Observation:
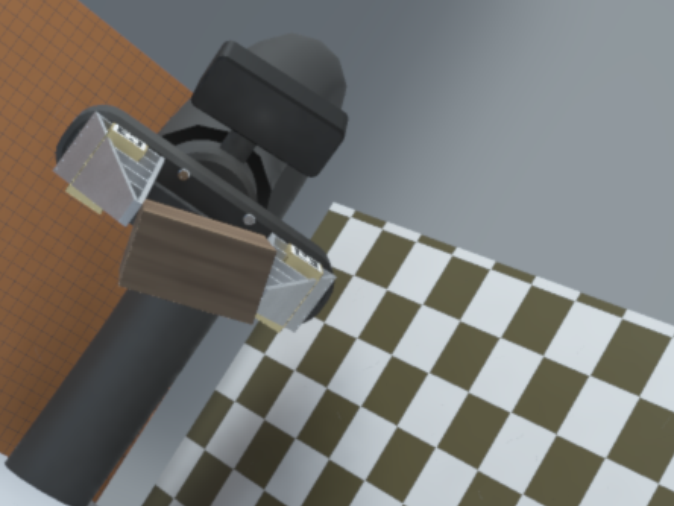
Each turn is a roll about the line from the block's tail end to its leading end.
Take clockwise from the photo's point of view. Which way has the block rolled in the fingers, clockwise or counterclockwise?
counterclockwise

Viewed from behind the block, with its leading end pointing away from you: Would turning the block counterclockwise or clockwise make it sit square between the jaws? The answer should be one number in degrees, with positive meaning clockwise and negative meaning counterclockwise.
-17
